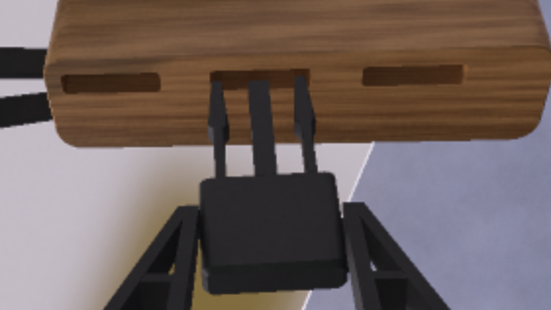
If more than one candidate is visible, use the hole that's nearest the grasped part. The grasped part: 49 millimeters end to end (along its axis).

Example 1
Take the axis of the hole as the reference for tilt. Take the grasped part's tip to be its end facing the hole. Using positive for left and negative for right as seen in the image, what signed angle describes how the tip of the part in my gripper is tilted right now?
2.9°
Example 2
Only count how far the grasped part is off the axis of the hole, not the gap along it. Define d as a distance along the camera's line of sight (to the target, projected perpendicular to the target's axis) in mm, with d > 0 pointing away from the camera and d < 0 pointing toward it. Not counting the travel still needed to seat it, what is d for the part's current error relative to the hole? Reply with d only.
-5.6
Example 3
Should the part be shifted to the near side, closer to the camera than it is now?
No
